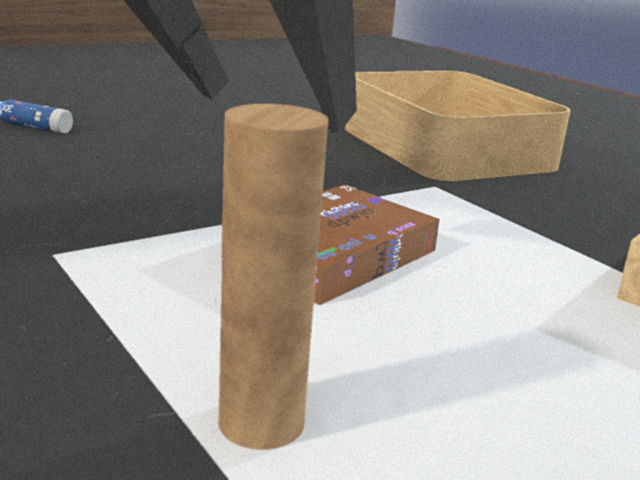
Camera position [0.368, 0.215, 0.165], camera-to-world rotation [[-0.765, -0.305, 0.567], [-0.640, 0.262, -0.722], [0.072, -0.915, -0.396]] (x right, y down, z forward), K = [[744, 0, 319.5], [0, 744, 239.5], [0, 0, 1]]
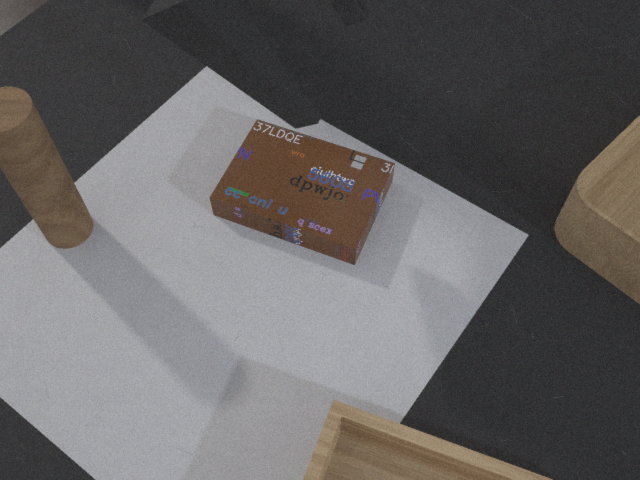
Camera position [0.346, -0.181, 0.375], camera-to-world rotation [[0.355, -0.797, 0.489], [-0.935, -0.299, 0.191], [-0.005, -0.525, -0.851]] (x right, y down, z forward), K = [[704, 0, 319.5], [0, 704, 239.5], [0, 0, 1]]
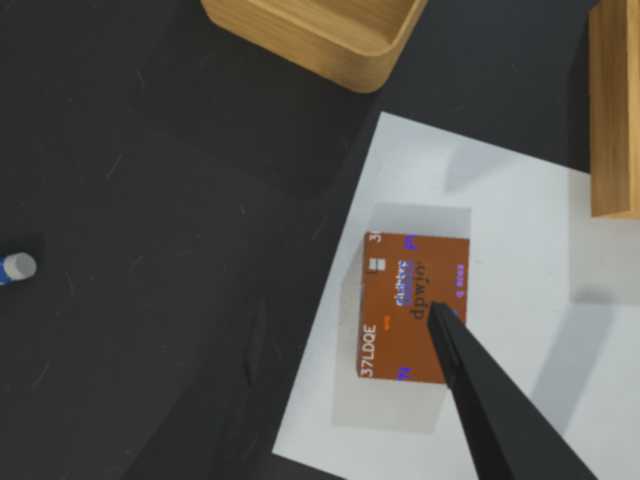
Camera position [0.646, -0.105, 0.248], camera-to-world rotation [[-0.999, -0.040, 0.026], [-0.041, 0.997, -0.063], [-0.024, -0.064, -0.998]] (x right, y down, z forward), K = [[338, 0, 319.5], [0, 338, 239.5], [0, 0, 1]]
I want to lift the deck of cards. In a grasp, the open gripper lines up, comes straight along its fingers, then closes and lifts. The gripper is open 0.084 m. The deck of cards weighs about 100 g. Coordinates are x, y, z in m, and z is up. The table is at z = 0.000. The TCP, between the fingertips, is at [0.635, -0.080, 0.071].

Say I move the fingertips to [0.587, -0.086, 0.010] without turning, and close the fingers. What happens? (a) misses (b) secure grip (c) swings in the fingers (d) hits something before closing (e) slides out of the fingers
b
